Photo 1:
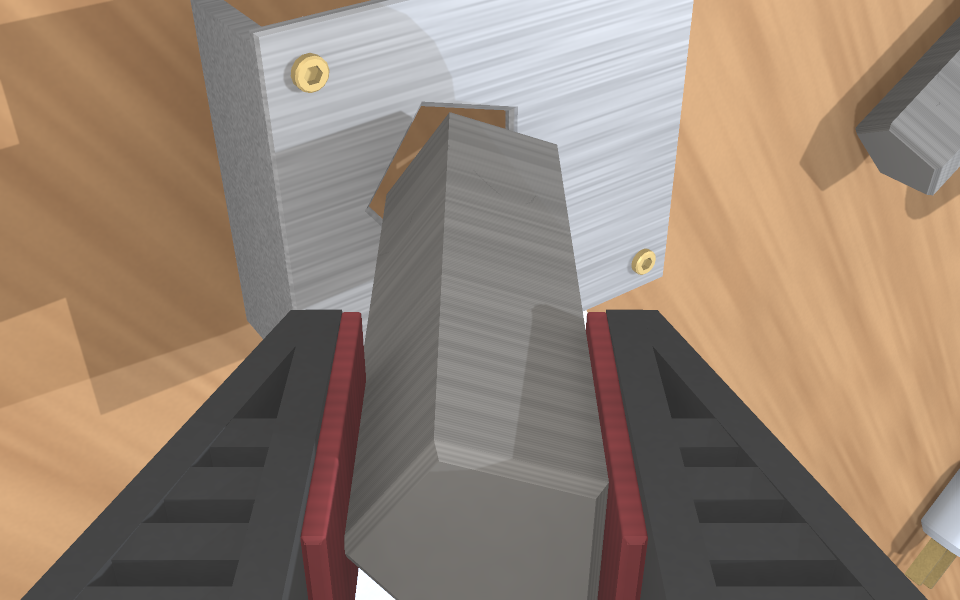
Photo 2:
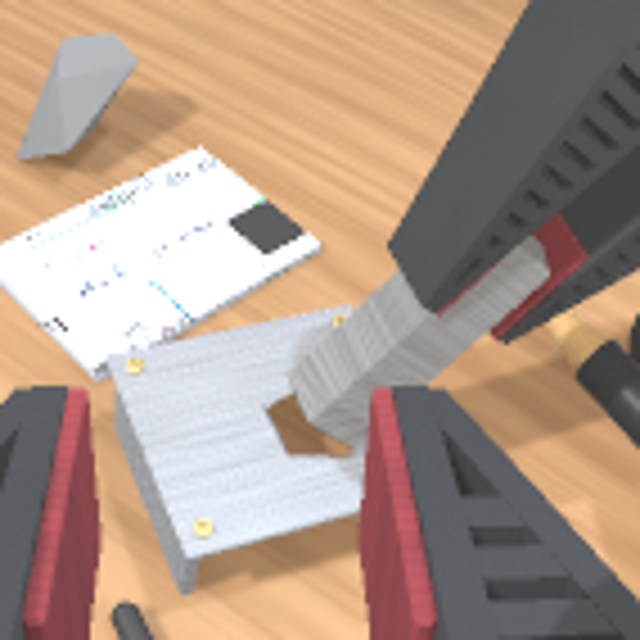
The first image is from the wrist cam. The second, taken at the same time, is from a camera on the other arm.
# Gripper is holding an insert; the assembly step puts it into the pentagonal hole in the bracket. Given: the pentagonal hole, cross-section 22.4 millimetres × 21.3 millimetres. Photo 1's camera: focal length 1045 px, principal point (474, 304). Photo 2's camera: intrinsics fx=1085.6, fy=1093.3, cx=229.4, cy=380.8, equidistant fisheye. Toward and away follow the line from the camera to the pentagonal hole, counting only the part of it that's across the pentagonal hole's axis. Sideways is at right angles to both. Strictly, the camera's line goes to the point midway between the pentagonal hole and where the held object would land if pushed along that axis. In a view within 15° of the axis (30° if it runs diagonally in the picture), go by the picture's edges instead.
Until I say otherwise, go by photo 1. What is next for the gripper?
Tilt the insert's tail end 22 degrees toward the top of the picture and 27 degrees away from the viewer, pivoting on its tip. Move the insert 1.1 mm toward the bottom of the picture and 0.8 mm away from the viewer. Then push it straight in.
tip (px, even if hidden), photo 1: (479, 190)
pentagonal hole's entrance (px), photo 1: (452, 181)
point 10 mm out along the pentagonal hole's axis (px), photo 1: (497, 214)
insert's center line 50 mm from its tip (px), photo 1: (481, 470)
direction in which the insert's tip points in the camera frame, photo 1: [0.00, -0.56, 0.83]
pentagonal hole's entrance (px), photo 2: (315, 419)
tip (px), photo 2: (322, 408)
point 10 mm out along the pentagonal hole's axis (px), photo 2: (324, 392)
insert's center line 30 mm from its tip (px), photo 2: (417, 322)
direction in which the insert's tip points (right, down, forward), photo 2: [-0.64, 0.61, 0.48]
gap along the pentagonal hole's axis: 5.9 mm
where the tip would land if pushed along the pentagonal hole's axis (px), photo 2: (317, 424)
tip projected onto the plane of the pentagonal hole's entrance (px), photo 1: (453, 171)

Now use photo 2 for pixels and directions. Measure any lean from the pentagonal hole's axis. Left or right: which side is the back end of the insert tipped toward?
Right

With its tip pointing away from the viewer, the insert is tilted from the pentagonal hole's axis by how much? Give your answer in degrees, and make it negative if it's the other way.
-21

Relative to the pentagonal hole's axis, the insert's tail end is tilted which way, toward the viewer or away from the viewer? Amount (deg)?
away, 21 degrees
